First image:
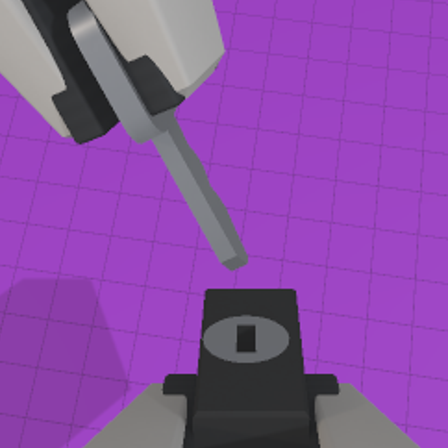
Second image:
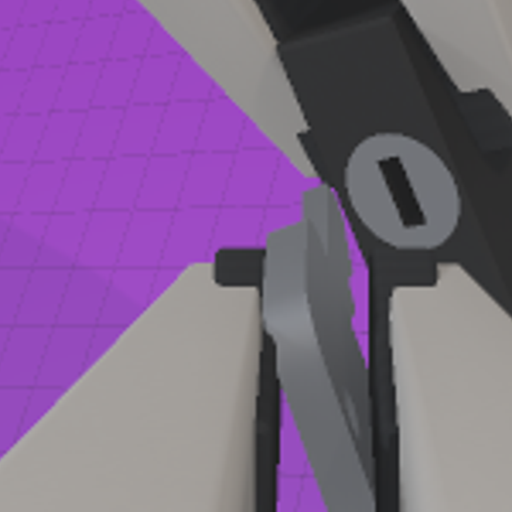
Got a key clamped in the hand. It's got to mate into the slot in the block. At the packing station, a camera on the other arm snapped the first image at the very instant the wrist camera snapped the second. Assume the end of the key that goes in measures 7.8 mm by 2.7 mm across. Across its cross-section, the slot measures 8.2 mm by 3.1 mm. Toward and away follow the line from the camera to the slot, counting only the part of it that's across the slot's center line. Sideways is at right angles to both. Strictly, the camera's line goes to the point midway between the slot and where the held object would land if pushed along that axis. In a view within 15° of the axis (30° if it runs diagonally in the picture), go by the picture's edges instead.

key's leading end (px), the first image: [240, 264]
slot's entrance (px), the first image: [246, 338]
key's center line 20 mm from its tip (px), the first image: [177, 150]
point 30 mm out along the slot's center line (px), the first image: [246, 159]
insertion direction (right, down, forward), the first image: [0.00, 0.99, 0.17]
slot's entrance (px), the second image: [401, 192]
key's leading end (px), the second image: [327, 212]
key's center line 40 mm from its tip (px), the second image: [329, 408]
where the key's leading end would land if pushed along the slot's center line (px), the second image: [387, 140]
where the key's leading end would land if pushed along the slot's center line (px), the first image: [240, 359]
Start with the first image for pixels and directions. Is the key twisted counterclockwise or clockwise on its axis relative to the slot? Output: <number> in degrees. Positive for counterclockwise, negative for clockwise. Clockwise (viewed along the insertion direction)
-3
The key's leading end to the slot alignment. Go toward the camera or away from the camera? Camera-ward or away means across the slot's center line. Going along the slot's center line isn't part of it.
away
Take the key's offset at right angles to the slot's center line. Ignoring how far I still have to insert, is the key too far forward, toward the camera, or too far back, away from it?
It's too far forward.
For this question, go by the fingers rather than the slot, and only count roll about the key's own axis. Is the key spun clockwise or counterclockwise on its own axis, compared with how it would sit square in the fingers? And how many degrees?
counterclockwise, 20 degrees
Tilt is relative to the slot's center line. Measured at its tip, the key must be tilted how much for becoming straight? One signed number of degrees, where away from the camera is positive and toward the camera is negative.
+2°
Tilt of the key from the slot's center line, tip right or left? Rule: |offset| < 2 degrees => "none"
right
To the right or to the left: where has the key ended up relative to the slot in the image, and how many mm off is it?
To the left, 0.9 mm
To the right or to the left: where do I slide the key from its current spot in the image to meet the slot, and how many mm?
To the right, 0.9 mm
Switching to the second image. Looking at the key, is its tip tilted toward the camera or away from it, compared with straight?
away
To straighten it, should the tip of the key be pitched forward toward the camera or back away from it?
The tip should be pitched forward toward the camera.
